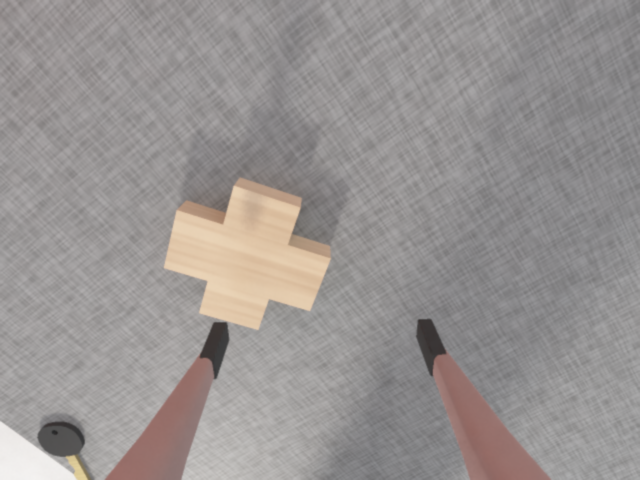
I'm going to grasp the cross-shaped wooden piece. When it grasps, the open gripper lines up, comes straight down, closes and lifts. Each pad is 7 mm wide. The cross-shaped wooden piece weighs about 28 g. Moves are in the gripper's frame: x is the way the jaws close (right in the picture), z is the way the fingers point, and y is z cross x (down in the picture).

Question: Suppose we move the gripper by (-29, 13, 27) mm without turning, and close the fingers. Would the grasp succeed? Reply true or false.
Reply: false
